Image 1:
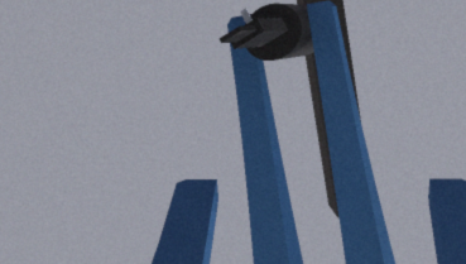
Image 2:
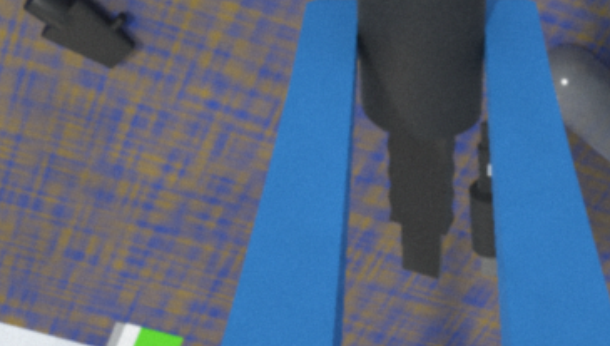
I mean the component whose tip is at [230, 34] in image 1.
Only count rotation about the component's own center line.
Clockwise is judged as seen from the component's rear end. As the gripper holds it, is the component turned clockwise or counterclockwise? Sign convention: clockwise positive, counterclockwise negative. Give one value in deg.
20.3
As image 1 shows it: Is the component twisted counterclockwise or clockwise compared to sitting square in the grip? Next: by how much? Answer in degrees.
Counterclockwise, 20.3°
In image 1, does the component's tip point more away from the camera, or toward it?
Toward
